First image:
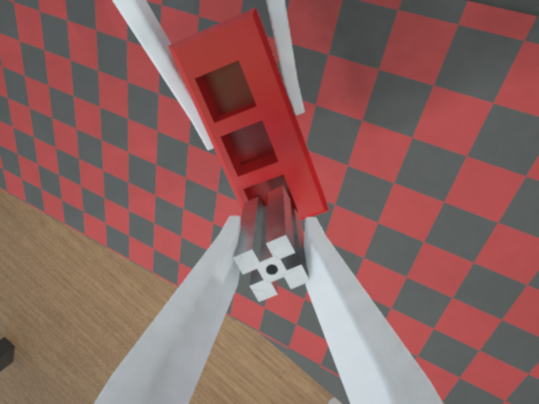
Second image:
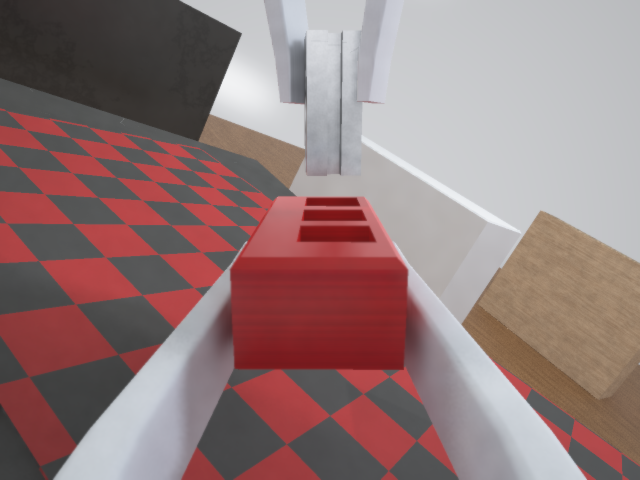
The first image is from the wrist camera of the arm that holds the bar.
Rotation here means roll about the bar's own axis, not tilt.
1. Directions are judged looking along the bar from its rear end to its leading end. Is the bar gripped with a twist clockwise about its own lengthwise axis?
No
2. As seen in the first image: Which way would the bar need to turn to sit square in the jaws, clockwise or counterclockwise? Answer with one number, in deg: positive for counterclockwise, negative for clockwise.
-27
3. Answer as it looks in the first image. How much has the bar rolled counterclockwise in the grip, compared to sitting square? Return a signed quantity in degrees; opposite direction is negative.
27
